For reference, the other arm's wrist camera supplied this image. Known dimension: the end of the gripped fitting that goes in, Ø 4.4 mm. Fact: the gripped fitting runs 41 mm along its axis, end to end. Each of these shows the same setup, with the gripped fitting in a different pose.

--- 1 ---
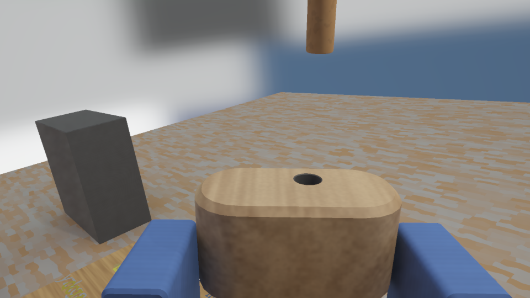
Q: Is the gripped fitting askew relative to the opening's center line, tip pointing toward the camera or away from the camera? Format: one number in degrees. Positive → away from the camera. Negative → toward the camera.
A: 7

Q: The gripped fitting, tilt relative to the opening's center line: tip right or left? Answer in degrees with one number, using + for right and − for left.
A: 0

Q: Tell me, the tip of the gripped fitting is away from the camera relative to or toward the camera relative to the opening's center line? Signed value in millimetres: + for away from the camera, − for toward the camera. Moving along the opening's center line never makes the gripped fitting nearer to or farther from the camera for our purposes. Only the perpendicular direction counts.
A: -0.8

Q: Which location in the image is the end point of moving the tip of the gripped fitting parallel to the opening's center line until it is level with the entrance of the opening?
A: [312, 181]

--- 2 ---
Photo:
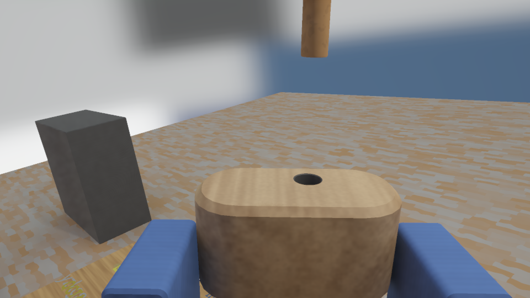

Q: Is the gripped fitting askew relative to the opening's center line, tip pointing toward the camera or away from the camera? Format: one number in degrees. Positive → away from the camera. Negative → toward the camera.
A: 0

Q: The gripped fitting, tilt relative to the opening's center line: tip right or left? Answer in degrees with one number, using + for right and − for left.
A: 0

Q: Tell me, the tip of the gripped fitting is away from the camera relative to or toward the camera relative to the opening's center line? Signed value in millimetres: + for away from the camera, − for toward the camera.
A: 0.0

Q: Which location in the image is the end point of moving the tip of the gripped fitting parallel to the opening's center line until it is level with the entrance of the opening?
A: [307, 179]

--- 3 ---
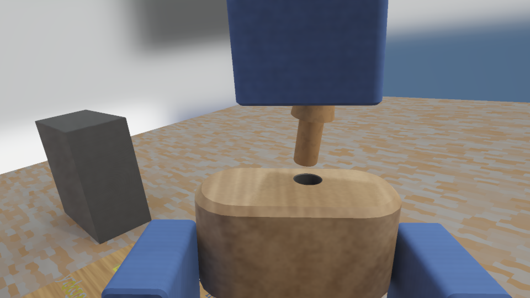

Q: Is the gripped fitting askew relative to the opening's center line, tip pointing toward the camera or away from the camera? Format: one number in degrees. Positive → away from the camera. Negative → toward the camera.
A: 4

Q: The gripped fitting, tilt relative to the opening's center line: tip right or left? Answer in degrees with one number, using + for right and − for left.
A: -6

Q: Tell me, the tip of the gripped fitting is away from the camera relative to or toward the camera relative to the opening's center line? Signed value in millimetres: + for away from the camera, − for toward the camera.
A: 1.2

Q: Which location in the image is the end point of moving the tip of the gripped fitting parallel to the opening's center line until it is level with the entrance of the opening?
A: [304, 176]

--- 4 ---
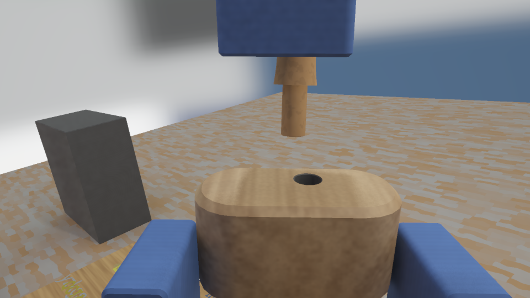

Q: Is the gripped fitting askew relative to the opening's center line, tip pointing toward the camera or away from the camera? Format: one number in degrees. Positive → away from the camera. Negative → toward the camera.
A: -8

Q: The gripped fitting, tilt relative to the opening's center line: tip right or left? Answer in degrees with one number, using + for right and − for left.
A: 0

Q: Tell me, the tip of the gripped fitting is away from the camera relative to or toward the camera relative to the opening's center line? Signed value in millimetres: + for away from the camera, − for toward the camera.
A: 1.3

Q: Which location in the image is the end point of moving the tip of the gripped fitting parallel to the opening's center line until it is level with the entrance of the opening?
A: [291, 175]

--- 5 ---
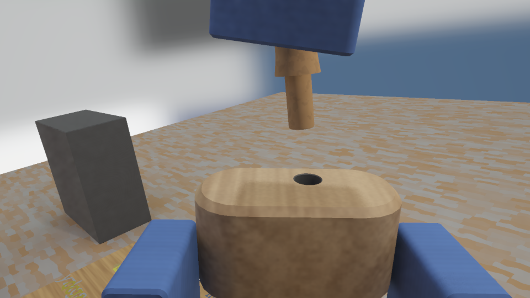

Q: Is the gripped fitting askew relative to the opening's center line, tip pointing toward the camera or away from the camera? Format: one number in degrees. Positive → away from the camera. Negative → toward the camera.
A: -4

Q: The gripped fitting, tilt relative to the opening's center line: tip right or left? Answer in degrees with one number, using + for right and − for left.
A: 7

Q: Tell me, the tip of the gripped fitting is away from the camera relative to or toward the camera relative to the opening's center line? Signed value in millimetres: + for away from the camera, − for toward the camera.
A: -1.4

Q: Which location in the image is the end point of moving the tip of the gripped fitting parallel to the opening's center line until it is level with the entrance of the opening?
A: [299, 181]

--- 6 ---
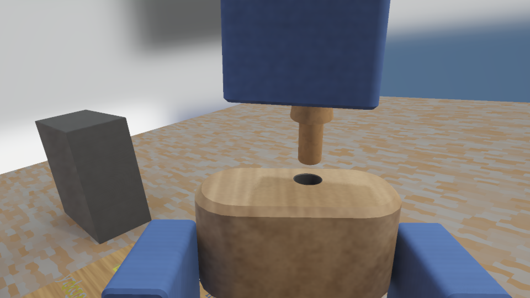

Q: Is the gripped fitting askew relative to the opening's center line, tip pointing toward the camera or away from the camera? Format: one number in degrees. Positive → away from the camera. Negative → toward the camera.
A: 10

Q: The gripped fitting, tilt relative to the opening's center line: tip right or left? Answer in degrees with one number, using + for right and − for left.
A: 0

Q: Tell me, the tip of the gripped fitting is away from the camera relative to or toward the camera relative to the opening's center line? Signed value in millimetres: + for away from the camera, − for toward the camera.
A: 2.8

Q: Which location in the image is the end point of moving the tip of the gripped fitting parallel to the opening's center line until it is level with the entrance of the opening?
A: [308, 173]

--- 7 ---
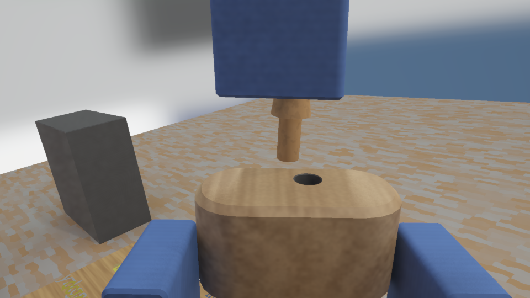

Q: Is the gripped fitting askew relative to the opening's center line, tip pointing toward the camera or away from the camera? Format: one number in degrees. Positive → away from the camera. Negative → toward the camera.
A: 0

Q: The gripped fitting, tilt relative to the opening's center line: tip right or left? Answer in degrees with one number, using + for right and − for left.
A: -2

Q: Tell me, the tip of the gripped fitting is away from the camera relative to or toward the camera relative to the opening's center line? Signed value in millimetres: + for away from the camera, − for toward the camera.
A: 5.8

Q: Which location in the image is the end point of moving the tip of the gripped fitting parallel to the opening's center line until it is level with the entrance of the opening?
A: [287, 166]

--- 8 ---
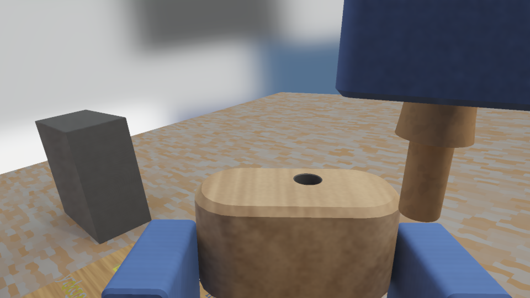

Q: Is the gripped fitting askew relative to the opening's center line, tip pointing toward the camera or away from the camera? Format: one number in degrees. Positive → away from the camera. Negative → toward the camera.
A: -1

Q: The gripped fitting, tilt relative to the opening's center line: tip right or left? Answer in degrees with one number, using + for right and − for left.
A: -1

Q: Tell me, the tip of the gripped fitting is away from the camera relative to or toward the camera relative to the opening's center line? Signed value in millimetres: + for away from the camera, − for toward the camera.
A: -22.1

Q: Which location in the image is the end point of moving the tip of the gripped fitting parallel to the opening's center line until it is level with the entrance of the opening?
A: [409, 265]
